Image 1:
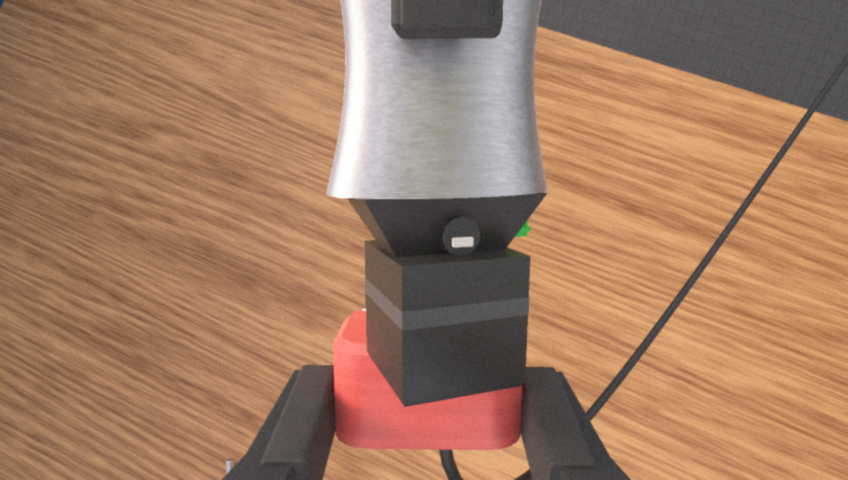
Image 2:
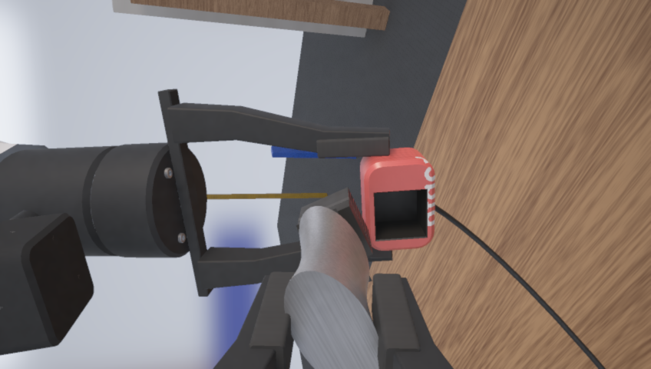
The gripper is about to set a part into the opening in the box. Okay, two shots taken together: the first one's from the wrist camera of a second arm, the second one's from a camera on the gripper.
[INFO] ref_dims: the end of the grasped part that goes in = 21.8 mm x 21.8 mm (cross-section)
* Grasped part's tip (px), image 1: (440, 370)
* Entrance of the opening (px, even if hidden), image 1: (443, 324)
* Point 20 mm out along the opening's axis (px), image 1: (444, 239)
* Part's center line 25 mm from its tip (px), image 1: (442, 234)
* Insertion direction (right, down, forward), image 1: [0.00, 0.99, 0.16]
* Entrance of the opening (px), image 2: (401, 215)
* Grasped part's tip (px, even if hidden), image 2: (335, 217)
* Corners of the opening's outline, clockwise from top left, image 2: (374, 193), (426, 189), (426, 237), (376, 240)
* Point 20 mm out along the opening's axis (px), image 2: (410, 235)
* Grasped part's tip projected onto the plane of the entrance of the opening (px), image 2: (335, 217)
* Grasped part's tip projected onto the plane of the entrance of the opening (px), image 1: (440, 373)
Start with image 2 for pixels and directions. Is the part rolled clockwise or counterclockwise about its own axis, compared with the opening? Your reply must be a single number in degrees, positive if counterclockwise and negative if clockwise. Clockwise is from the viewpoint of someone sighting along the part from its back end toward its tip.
21
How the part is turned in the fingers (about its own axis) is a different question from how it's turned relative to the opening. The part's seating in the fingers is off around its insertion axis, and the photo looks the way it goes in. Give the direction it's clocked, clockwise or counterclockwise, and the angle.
counterclockwise, 26°
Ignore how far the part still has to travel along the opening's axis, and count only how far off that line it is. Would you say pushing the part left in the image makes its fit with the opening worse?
Yes
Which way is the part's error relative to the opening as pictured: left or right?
Left
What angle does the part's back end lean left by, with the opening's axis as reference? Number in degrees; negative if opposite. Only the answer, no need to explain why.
2
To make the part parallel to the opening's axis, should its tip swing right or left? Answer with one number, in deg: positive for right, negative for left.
-2
